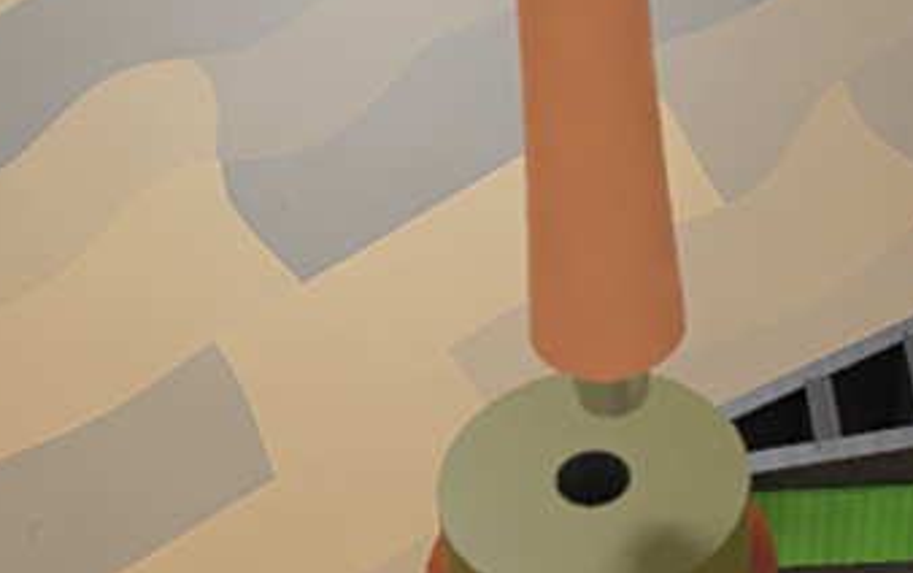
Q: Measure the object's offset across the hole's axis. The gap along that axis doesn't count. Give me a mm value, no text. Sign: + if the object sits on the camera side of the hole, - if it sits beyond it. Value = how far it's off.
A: 0.7
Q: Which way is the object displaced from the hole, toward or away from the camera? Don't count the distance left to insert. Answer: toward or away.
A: toward
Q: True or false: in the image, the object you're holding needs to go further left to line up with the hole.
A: True
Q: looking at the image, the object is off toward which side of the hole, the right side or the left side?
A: the right side
